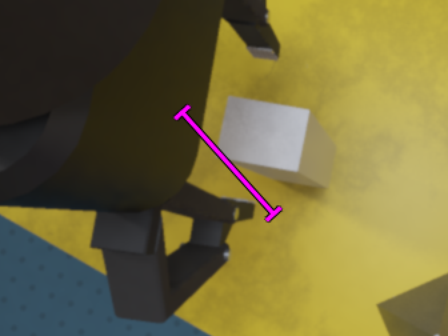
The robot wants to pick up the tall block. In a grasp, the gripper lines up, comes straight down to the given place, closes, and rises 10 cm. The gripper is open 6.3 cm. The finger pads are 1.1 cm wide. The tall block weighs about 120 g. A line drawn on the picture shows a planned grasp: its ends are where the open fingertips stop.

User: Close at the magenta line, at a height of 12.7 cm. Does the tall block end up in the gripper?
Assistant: No
